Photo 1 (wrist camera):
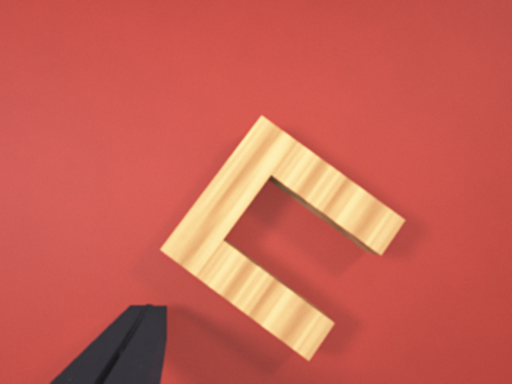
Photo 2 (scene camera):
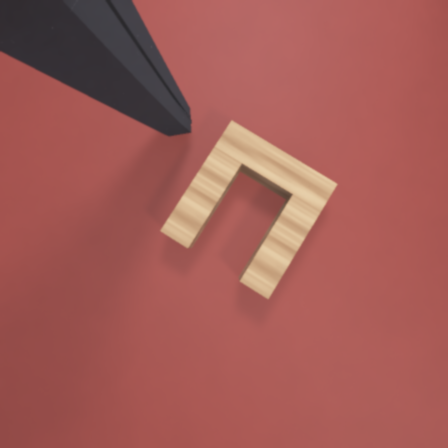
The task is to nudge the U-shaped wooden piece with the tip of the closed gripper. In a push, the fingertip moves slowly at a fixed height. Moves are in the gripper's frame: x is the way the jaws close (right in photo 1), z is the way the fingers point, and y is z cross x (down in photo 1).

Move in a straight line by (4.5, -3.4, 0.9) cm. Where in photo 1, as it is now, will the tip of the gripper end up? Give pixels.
(245, 246)

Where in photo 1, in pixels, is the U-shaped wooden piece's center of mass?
(272, 227)

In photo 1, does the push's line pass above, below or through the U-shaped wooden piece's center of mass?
Through it

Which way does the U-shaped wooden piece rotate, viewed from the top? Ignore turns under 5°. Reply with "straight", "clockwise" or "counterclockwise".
straight
